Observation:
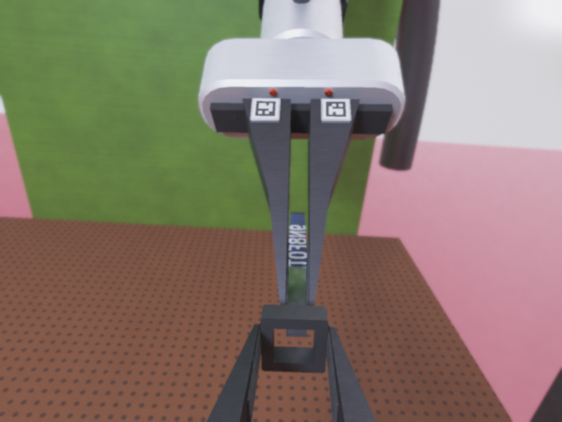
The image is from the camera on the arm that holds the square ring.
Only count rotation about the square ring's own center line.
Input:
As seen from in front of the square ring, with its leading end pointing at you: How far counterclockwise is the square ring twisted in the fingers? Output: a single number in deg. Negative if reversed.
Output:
0.0
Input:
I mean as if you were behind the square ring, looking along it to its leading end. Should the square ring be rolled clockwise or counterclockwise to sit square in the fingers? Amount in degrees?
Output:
0.0 degrees
